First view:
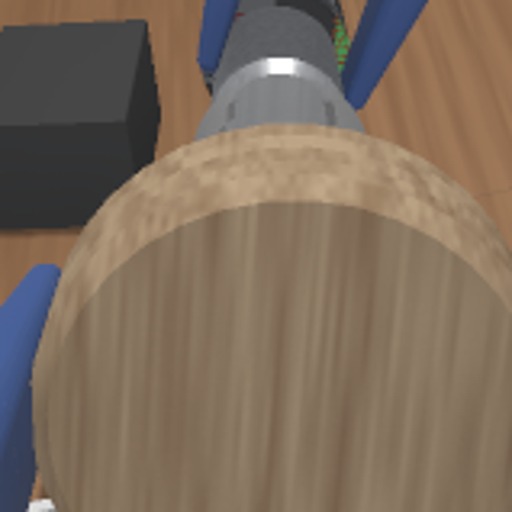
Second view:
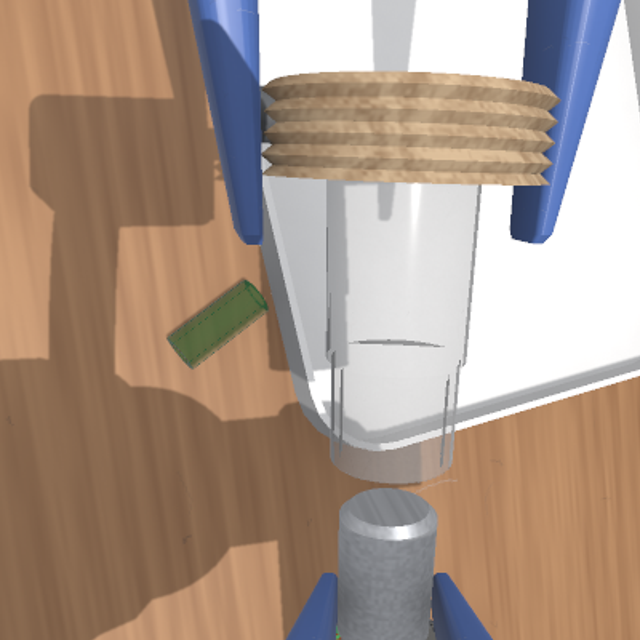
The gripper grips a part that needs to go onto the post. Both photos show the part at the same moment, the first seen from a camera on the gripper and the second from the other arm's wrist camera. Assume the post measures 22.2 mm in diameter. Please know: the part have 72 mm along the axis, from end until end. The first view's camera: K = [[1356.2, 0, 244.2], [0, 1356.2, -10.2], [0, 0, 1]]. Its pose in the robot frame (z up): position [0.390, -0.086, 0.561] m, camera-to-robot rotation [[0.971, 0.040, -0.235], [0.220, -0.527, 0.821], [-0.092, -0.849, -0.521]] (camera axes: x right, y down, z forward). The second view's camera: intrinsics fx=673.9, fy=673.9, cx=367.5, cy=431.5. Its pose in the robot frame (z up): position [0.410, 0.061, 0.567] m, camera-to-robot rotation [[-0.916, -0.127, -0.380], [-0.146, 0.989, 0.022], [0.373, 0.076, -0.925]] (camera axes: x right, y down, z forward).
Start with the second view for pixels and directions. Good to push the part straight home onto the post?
Yes. It's lined up and straight, so slide it straight on.
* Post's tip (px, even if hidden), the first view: (279, 128)
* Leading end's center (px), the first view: (280, 156)
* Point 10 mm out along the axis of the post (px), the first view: (280, 151)
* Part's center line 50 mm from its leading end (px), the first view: (288, 320)
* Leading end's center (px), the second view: (391, 457)
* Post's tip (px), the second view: (388, 506)
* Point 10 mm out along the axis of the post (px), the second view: (390, 465)
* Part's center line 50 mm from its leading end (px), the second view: (402, 216)
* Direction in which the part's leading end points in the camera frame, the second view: [-0.03, 0.93, 0.37]
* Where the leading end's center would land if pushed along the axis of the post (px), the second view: (388, 506)
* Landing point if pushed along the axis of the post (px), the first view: (279, 128)
